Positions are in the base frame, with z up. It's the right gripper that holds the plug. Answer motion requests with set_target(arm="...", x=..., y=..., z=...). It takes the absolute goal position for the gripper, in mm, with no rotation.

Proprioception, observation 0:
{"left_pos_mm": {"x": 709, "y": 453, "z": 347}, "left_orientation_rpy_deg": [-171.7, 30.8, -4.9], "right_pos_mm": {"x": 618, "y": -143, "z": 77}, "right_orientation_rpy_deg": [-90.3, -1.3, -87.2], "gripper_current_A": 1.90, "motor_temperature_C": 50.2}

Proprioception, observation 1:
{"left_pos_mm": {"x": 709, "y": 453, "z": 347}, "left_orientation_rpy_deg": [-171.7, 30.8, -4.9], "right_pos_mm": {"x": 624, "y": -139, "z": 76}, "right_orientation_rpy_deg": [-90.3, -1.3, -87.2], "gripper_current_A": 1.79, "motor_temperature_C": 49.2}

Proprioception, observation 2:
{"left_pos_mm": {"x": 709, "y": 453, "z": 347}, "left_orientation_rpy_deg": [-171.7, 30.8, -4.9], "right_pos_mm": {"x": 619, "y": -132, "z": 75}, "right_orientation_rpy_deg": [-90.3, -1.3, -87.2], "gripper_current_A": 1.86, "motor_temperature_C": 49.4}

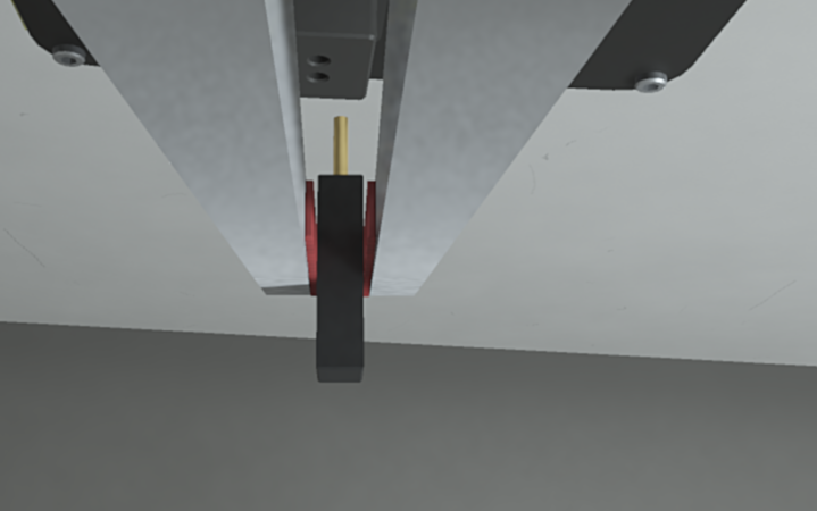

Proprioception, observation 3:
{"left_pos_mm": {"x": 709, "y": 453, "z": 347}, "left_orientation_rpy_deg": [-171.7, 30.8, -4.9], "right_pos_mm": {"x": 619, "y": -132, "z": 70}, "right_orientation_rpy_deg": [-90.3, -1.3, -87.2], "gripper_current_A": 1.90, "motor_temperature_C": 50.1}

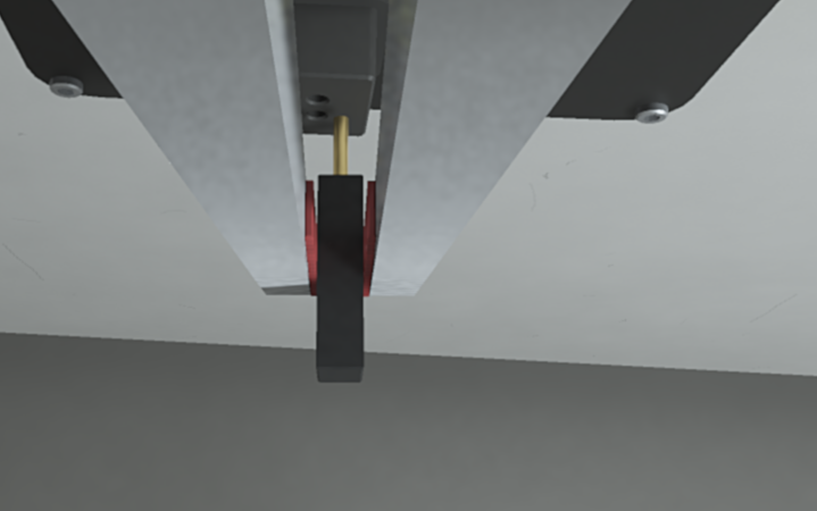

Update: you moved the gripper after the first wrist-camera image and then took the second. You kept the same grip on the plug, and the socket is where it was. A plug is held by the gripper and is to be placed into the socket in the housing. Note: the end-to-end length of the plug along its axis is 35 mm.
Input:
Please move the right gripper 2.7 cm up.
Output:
set_target(arm="right", x=619, y=-132, z=97)

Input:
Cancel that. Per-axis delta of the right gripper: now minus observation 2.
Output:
{"x": 0, "y": 0, "z": -5}

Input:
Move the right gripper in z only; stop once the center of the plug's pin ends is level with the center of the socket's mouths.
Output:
set_target(arm="right", x=619, y=-132, z=69)
